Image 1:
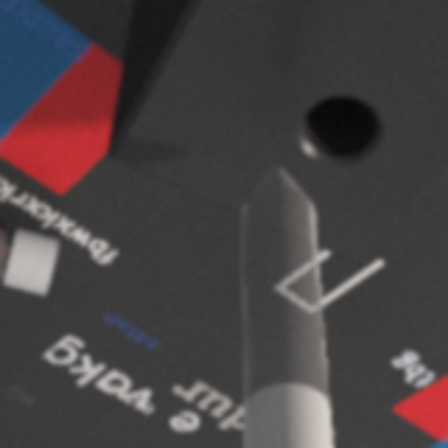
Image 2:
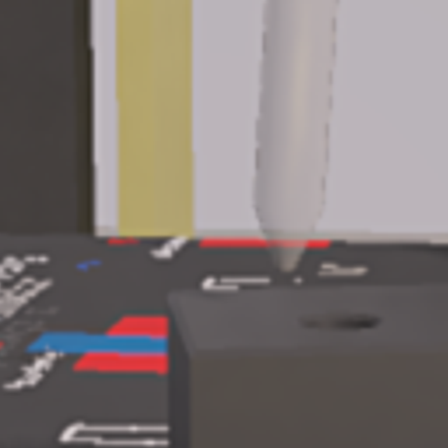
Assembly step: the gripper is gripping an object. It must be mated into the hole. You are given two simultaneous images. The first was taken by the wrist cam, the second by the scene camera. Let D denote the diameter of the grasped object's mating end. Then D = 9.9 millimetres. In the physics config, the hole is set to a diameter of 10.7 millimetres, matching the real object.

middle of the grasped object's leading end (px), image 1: [276, 173]
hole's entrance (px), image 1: [340, 131]
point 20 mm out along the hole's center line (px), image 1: [342, 227]
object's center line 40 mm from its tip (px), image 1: [285, 385]
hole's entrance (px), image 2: [338, 321]
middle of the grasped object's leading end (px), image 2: [284, 269]
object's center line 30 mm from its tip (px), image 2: [298, 53]
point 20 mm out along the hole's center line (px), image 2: [339, 176]
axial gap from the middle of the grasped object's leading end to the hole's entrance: 6 mm
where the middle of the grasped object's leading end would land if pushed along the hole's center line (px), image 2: [284, 313]
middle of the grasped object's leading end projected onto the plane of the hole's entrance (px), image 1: [277, 145]
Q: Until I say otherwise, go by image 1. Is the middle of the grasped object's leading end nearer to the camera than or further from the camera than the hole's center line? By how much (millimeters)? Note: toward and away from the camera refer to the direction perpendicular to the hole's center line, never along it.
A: further, 3 mm
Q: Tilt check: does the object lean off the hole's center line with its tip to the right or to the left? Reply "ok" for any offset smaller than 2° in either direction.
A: left
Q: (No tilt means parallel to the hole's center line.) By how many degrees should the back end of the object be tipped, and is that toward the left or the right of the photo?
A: 2.9°, toward the left.
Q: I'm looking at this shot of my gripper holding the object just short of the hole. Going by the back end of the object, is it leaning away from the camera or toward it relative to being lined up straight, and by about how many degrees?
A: Toward the camera, 2.4°
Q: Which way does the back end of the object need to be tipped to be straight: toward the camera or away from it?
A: The back end needs to be tipped away from the camera.
